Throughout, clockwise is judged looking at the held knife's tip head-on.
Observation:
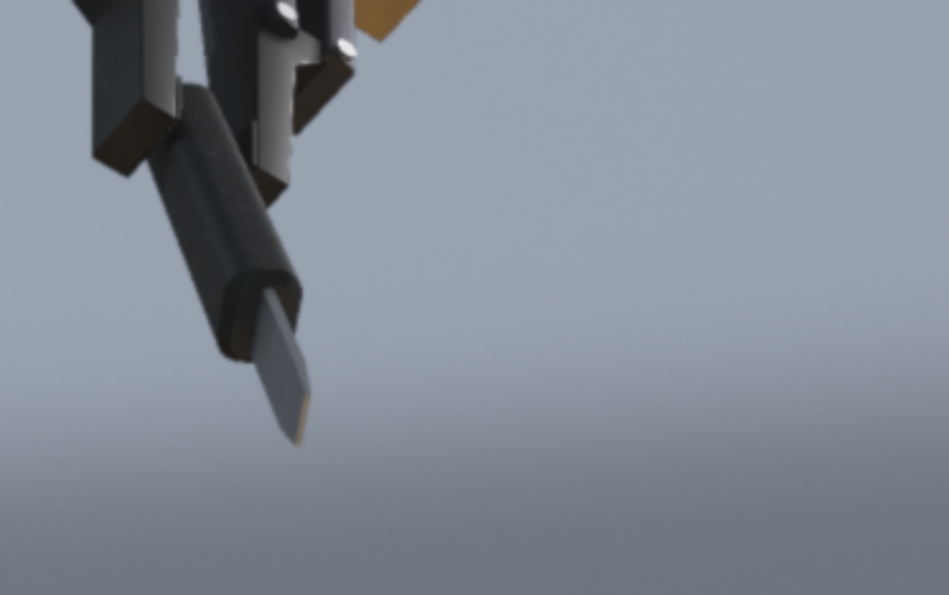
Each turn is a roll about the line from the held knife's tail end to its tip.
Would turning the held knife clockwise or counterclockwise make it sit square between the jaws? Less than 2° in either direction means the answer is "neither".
Clockwise

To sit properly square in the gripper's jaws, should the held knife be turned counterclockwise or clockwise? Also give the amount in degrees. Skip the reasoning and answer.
Clockwise, 27°
